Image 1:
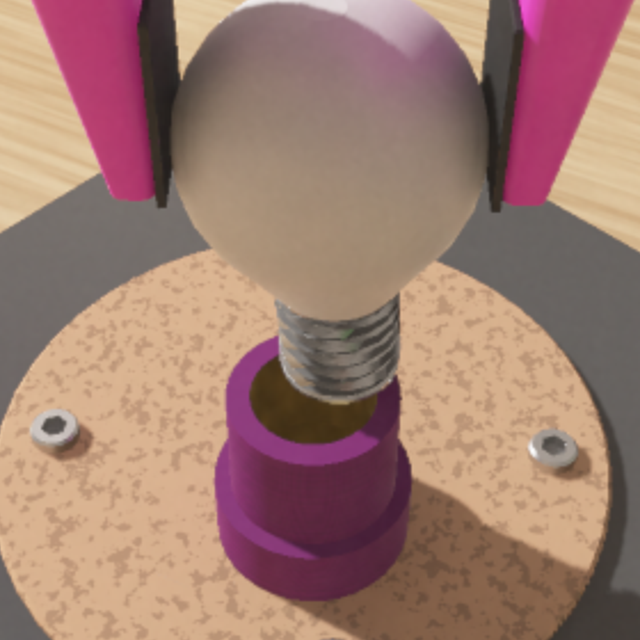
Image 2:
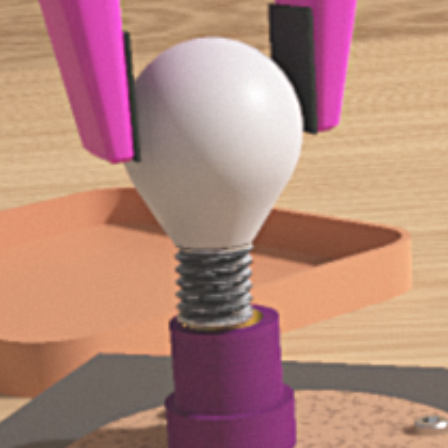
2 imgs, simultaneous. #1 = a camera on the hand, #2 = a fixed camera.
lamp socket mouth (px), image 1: (313, 394)
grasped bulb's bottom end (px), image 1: (340, 360)
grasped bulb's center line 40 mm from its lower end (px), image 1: (326, 74)
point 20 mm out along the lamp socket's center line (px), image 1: (313, 267)
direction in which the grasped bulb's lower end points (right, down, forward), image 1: [0.03, 0.70, 0.71]
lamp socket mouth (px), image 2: (223, 318)
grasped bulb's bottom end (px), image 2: (214, 318)
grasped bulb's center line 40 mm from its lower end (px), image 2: (209, 85)
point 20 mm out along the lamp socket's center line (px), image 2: (215, 208)
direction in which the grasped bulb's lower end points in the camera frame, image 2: [0.05, 0.92, 0.38]
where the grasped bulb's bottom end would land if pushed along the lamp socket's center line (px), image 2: (215, 326)
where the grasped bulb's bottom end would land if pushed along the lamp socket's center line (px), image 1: (340, 368)
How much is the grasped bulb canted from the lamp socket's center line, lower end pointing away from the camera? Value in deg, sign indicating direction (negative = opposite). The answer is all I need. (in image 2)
-1
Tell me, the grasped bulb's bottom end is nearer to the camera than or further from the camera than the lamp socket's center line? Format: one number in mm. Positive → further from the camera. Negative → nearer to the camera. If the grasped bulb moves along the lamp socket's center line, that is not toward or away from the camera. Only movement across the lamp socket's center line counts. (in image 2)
-4.7
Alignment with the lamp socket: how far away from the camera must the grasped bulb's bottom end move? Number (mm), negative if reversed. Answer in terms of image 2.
4.7
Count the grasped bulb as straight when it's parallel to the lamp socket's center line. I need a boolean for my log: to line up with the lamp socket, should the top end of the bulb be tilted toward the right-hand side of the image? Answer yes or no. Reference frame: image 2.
no
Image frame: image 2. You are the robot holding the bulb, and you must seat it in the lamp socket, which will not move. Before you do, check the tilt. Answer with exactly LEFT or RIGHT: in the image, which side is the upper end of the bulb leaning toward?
RIGHT
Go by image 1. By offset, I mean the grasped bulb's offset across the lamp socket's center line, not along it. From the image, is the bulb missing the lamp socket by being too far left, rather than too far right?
No
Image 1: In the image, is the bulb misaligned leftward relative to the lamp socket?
No
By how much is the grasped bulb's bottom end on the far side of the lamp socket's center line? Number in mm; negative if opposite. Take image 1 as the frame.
3.9
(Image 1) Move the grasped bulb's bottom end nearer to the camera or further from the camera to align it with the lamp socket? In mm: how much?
nearer, 3.9 mm
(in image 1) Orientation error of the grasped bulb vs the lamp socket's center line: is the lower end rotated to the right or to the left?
right
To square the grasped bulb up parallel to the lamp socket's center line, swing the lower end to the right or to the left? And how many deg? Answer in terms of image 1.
left, 3 deg
